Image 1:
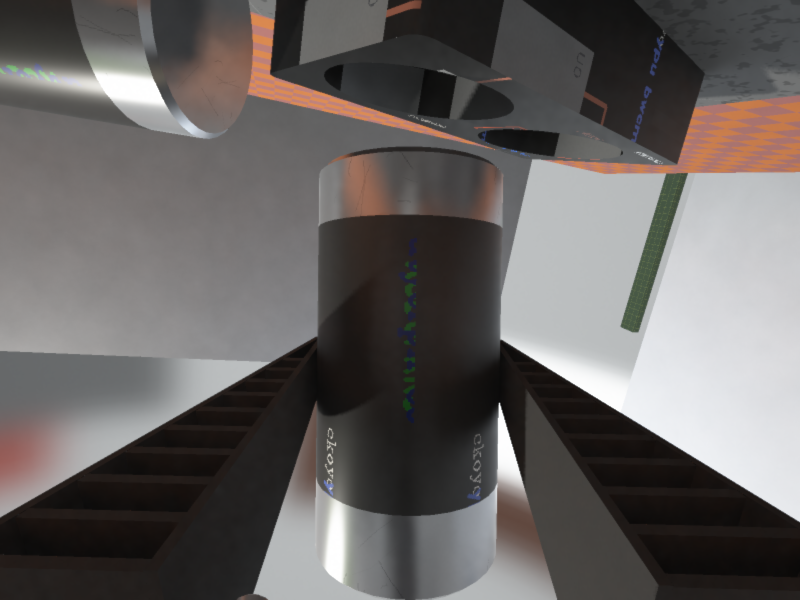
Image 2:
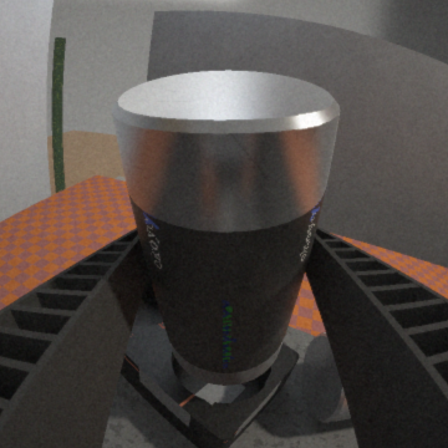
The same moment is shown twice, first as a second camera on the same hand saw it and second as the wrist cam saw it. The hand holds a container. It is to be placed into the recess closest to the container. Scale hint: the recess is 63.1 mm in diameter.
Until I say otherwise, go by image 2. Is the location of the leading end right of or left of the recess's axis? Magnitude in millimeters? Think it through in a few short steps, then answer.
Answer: Leading end at (226, 334), recess at (222, 359)
Gap along the axis ≈ 25.5 mm
Pushed straight in, it lands at (219, 361)
Its miss has a component of 2.1 px left
Scale that way ≈ 1.62 px/mm
Offset = 2.1 / 1.62 = 1.3 mm
Answer: Left, 1.3 mm
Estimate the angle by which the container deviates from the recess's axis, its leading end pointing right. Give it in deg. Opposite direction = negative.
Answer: +6
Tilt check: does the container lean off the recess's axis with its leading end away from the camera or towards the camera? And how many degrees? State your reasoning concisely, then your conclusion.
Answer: Leading end at (226, 334)
50 mm back along its center line: (226, 277)
If it were straight, that would be at (243, 262)
The difference has a component of 15.3 px towards the camera
At about 1.3 px/mm, that's 15.3 / 1.3 = 11.8 mm
Its back end leans asin(11.8 / 50) = 14° that way, so its leading end points away from the camera
Answer: Away, 14°
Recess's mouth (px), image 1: (418, 96)
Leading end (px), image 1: (410, 175)
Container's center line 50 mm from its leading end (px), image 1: (408, 320)
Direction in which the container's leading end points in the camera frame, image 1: [0.01, -1.00, -0.02]
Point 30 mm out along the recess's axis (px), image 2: (230, 327)
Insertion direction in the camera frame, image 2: [-0.12, 0.86, 0.49]
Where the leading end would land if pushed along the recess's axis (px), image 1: (424, 95)
